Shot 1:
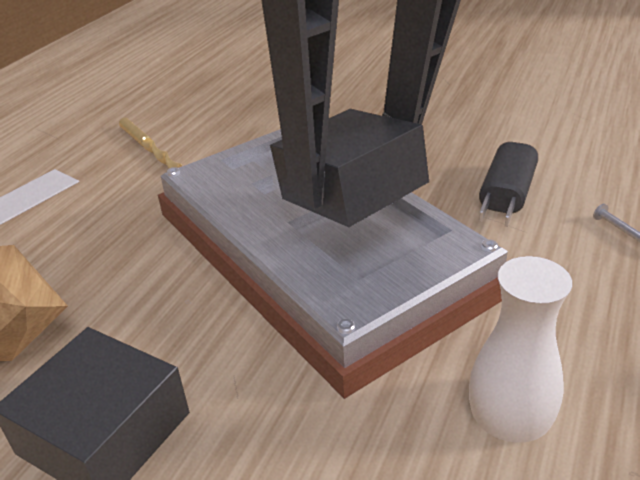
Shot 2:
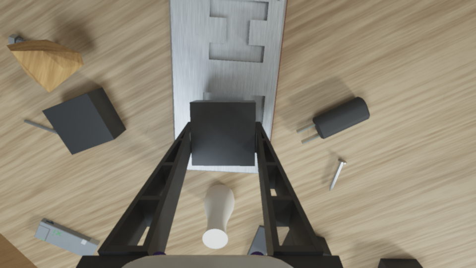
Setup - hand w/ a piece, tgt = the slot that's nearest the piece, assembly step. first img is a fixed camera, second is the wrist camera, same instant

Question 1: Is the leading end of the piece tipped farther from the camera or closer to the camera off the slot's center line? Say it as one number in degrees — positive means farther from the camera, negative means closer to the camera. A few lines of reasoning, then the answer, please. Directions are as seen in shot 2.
If it were straight, the piece would be seen about 20° from end-on
It's seen about 11° from end-on
Its back end leans 20 - 11 = 9° closer to the camera, so its leading end points farther from the camera
=> 9
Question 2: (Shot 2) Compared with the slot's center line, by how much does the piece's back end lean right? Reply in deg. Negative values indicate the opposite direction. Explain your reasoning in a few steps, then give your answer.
Leading end at (225, 128)
20 mm back along its center line: (223, 133)
If it were straight, that would be at (224, 138)
The difference has a component of 1.0 px left
At about 1.37 px/mm, that's 1.0 / 1.37 = 0.7 mm
Its back end leans asin(0.7 / 20) = 2° that way, so its leading end points right
=> -2
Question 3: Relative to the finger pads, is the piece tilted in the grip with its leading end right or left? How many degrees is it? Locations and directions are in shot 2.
1° right
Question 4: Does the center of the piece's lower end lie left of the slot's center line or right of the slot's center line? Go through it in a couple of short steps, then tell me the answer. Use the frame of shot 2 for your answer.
Leading end at (225, 128), slot at (232, 123)
Gap along the axis ≈ 19.9 mm
Pushed straight in, it lands at (226, 120)
Its miss has a component of 6.2 px left
Scale that way ≈ 1.13 px/mm
Offset = 6.2 / 1.13 = 5.5 mm
=> Left
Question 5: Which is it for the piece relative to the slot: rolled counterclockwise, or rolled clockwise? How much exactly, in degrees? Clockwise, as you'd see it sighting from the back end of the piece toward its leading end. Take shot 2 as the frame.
3° counterclockwise
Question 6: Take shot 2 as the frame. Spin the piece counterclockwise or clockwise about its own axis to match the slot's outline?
Clockwise
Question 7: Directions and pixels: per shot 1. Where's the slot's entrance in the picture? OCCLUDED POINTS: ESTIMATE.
(368, 226)
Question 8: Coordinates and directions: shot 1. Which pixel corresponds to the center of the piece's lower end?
(354, 191)
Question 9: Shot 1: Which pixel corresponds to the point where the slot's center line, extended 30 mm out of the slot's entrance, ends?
(367, 169)
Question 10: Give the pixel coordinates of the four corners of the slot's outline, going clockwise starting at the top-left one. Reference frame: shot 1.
(287, 222), (375, 182), (452, 230), (358, 280)
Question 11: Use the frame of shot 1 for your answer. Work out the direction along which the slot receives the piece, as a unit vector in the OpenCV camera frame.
[0.05, 0.80, 0.60]
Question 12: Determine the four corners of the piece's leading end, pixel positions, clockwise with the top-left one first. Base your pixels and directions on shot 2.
(196, 99), (254, 100), (253, 156), (198, 155)
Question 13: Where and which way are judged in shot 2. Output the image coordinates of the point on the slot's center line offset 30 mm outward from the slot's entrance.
(231, 136)
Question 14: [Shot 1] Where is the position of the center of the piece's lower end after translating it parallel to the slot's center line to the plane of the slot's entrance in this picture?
(355, 228)
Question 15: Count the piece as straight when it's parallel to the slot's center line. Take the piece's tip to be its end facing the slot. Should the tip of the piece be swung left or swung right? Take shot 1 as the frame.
It should be swung left.
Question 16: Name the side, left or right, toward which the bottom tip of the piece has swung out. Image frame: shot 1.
right
